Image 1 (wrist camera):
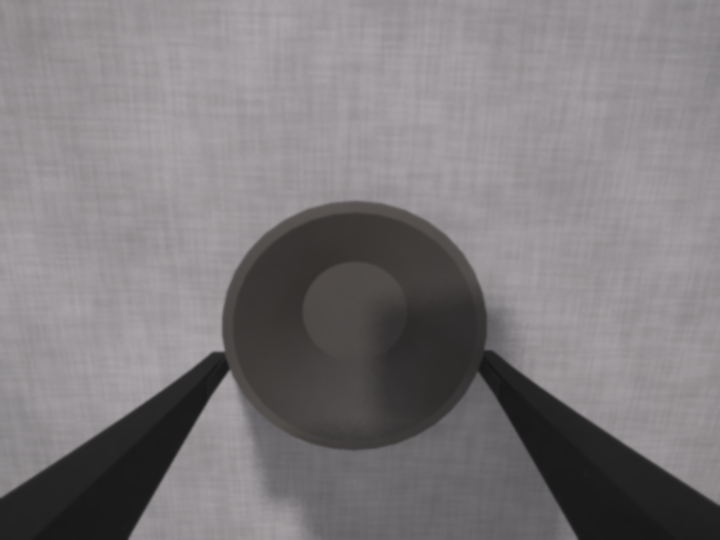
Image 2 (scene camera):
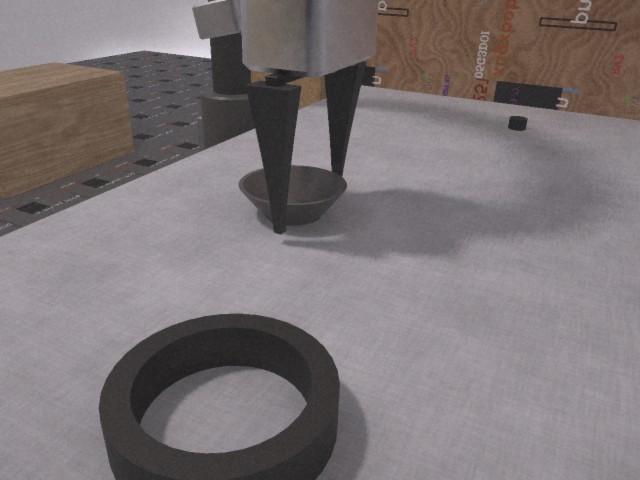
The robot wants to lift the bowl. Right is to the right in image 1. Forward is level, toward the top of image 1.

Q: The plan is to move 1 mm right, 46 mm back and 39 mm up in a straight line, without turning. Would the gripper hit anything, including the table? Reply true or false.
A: false
